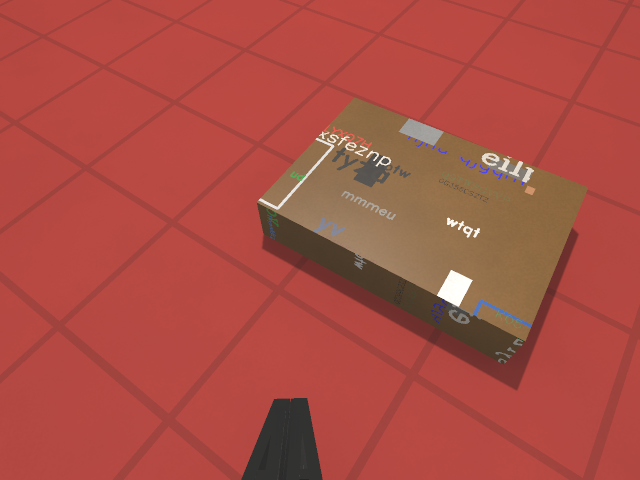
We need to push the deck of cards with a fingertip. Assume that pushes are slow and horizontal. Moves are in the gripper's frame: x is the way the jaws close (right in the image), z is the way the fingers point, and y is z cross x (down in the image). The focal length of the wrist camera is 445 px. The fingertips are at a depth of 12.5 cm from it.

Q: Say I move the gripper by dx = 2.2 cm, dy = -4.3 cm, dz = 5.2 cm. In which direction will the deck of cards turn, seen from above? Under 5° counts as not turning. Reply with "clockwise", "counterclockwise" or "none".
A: clockwise
